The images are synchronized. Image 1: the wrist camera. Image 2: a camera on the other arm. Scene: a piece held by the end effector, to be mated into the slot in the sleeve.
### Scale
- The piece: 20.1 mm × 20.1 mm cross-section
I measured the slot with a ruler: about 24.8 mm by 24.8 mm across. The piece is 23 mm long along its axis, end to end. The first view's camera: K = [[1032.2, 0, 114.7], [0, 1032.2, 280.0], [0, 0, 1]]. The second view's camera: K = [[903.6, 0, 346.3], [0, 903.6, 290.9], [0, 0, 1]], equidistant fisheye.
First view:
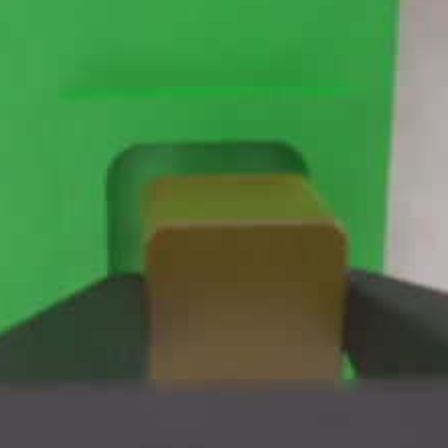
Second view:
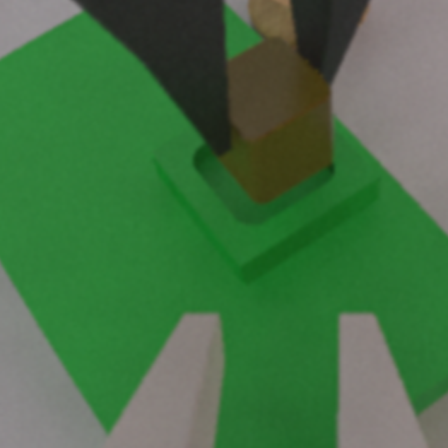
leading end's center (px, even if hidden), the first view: (225, 255)
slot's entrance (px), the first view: (207, 241)
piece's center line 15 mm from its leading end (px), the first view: (237, 295)
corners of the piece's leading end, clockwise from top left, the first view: (144, 178), (308, 175), (302, 329), (146, 331)
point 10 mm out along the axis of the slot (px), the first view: (213, 264)
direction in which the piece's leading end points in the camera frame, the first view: [0.01, -0.30, 0.95]
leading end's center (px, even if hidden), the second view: (271, 152)
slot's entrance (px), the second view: (262, 163)
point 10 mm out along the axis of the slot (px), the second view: (259, 135)
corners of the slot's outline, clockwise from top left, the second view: (183, 155), (277, 99), (344, 172), (247, 233)
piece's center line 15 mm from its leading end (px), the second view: (266, 108)
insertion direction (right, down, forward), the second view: [0.00, 0.44, 0.90]
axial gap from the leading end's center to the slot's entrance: 3 mm
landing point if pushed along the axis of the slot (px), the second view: (272, 161)
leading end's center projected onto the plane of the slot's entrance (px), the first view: (223, 248)
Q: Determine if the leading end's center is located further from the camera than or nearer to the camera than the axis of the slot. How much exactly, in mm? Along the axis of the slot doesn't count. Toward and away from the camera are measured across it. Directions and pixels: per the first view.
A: further, 1 mm
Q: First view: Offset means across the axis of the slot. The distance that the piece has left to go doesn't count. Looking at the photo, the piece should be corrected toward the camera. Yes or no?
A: Yes
